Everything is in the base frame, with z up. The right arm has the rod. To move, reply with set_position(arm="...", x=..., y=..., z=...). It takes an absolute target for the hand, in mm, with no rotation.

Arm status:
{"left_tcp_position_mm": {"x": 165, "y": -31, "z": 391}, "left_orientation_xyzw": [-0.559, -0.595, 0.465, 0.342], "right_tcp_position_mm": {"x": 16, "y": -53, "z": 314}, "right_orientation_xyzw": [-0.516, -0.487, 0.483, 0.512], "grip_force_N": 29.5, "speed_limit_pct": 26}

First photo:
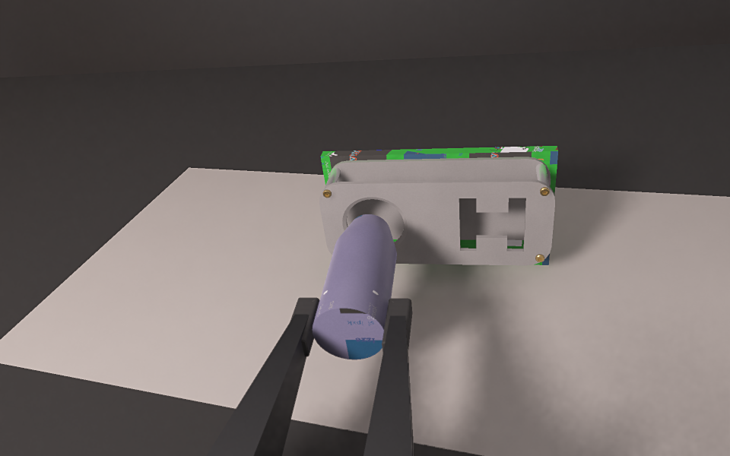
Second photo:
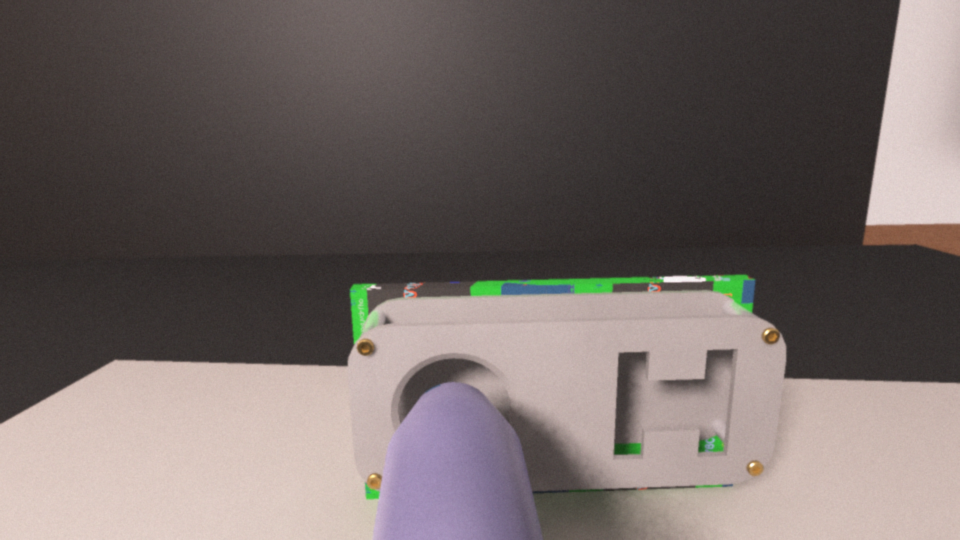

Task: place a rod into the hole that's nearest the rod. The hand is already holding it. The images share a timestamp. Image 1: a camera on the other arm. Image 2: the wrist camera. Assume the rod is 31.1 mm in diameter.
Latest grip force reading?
29.5 N
